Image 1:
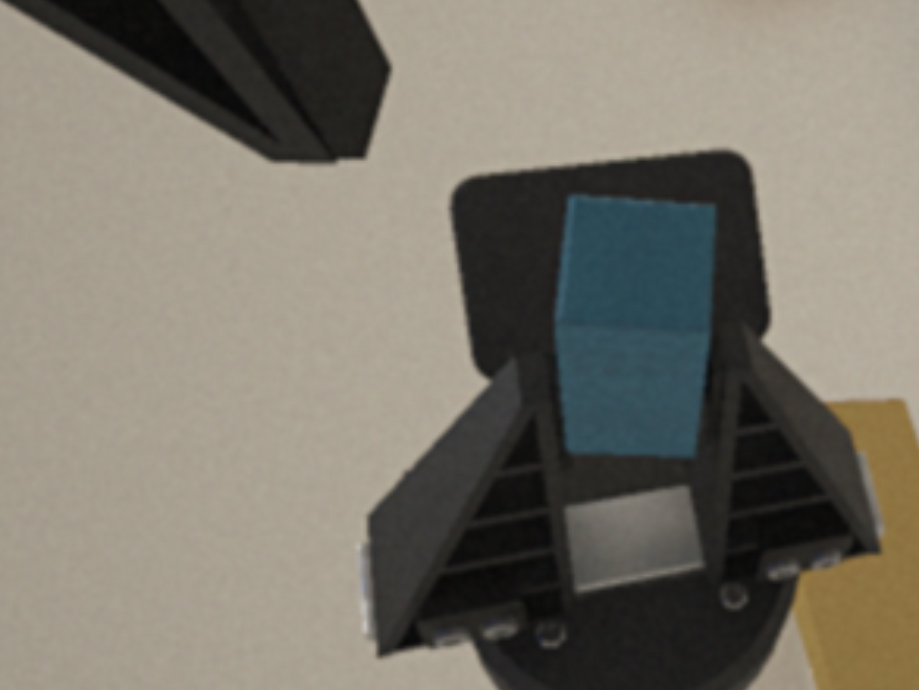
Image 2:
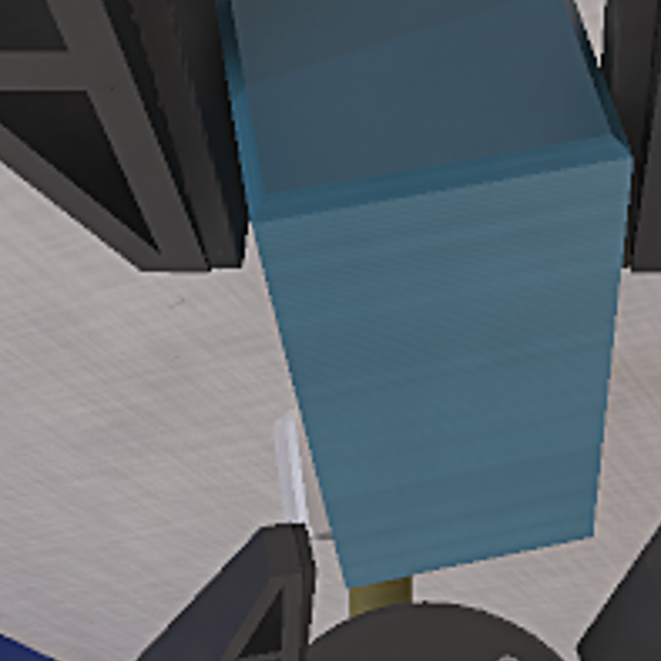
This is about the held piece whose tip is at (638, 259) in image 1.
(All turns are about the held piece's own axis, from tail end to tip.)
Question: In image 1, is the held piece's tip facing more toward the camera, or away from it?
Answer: Toward
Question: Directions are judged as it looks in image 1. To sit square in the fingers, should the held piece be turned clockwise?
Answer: No
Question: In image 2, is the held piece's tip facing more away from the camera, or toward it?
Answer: Away
